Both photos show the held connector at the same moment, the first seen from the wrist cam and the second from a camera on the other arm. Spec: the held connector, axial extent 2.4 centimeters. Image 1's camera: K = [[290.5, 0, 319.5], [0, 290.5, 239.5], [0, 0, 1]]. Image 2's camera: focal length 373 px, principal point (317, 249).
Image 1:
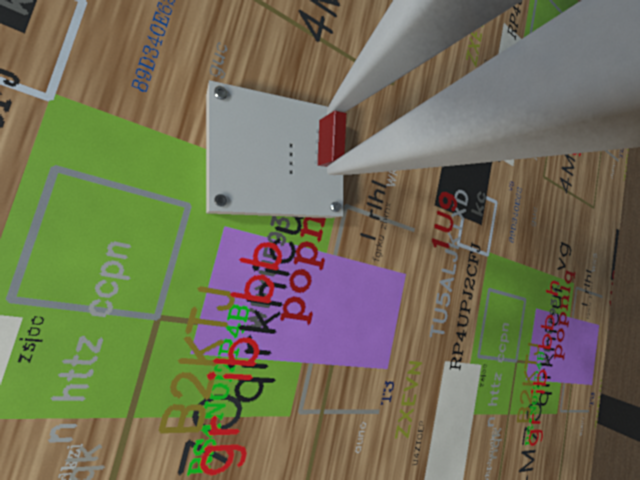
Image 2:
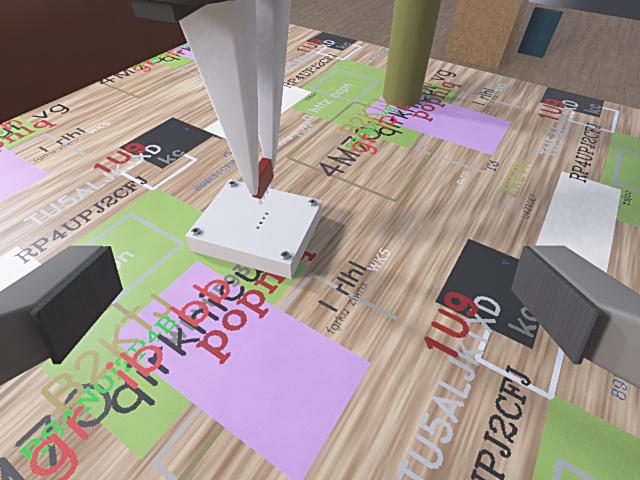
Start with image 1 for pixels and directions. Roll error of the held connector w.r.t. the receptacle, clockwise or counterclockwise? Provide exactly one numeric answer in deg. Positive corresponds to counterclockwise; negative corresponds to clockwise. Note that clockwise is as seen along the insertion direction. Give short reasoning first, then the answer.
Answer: Across its leading end, its midline runs from (315, 164) to (317, 130)
Matched to the receptacle, that would run from (315, 164) to (317, 130)
So it's rolled about 0°
Final answer: 0
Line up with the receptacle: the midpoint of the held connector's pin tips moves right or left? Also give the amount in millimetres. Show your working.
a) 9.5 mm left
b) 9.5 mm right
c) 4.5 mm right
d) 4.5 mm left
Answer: Leading end at (316, 147), receptacle at (291, 158)
Gap along the axis ≈ 24.0 mm
Pushed straight in, it lands at (299, 159)
Its miss has a component of 7.4 px right
Scale that way ≈ 1.64 px/mm
Offset = 7.4 / 1.64 = 4.5 mm
Final answer: d
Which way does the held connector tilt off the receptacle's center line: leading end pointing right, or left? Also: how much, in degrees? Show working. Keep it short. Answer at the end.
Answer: Leading end at (316, 147)
20 mm back along its center line: (335, 138)
If it were straight, that would be at (335, 134)
The difference has a component of 0.2 px left
At about 2.01 px/mm, that's 0.2 / 2.01 = 0.1 mm
Its tail end leans asin(0.1 / 20) = 0° that way
Final answer: 0°
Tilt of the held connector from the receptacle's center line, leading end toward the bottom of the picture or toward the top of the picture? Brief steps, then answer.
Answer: Leading end at (316, 147)
20 mm back along its center line: (335, 138)
If it were straight, that would be at (335, 134)
The difference has a component of 4.6 px toward the bottom of the picture
At about 2.25 px/mm, that's 4.6 / 2.25 = 2.0 mm
Its tail end leans asin(2.0 / 20) = 6° that way, so its leading end points toward the top of the picture
Final answer: up
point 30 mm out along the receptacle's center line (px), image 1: (313, 143)
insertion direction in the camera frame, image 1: [-0.43, 0.00, 0.90]
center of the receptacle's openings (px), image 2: (262, 220)
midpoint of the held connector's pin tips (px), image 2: (265, 195)
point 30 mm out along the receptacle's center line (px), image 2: (257, 187)
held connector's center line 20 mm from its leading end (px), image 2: (260, 173)
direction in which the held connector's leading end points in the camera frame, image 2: [0.03, 0.58, 0.81]
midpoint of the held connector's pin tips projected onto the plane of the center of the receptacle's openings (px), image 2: (268, 221)
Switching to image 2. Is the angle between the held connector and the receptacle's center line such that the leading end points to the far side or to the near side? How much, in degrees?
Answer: far side, 5°
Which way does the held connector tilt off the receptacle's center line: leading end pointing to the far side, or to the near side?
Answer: far side
